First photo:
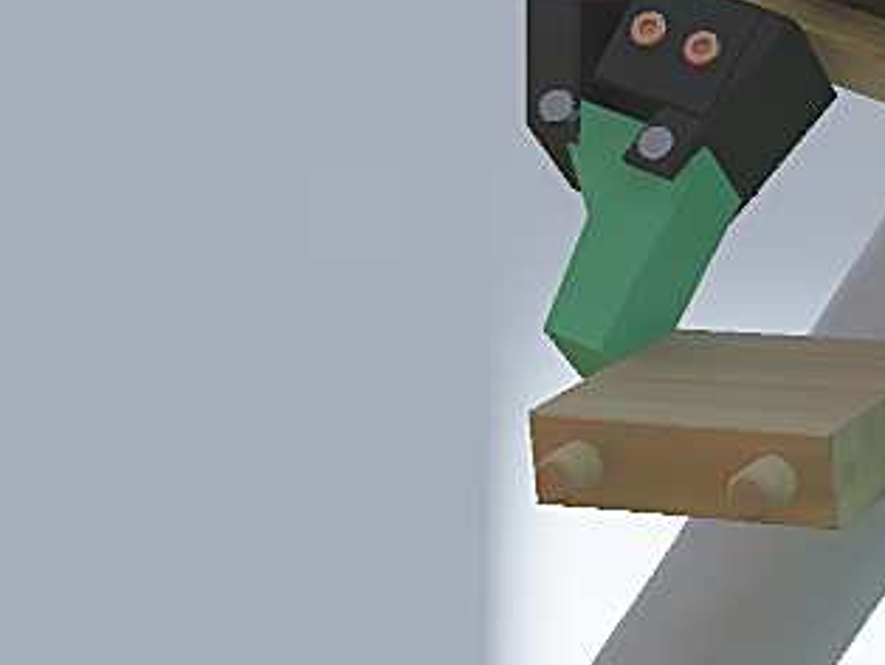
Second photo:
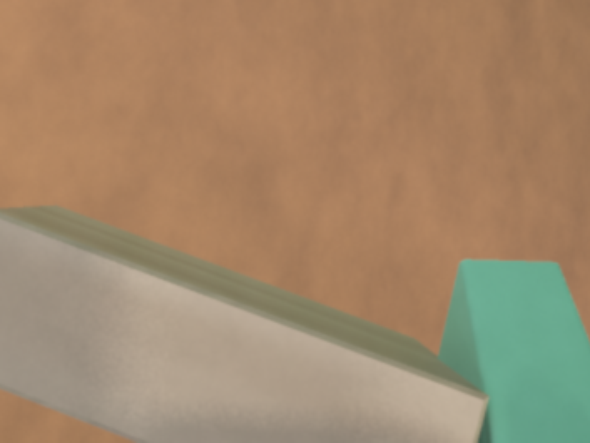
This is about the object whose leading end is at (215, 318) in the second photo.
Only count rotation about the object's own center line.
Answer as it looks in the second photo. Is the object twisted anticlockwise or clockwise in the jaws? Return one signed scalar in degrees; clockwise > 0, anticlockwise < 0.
18
